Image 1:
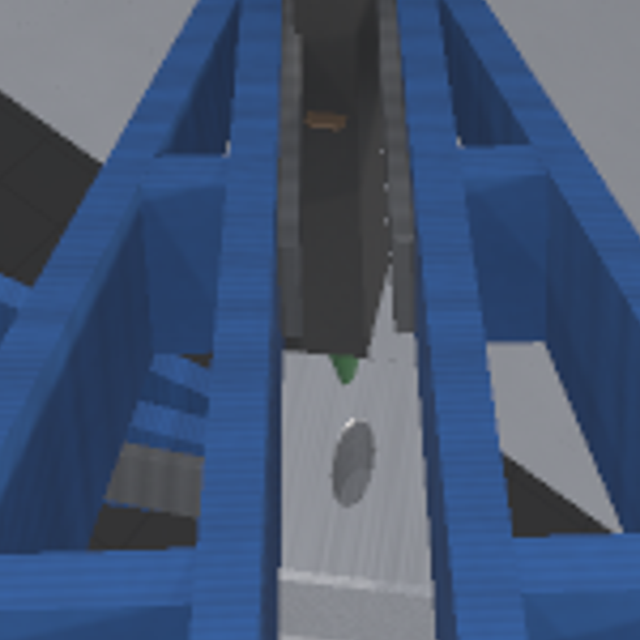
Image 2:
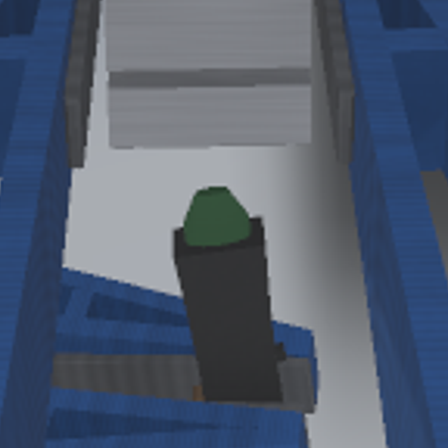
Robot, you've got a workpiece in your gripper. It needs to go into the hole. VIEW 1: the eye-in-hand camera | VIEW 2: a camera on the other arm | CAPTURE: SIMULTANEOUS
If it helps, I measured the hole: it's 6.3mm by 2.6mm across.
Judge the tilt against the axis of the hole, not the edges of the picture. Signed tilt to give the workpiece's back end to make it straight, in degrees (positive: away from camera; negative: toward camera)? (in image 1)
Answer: -7°
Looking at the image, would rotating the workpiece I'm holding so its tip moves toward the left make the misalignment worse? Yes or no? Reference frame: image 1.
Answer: Yes
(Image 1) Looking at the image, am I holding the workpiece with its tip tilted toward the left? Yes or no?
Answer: Yes
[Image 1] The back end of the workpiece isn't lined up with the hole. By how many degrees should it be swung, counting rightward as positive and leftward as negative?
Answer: -2°
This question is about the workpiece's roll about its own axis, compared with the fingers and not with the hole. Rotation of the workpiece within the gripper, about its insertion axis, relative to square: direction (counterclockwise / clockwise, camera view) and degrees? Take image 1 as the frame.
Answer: clockwise, 12°
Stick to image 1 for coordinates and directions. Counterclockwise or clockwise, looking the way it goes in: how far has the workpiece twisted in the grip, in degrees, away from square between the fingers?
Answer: clockwise, 12 degrees
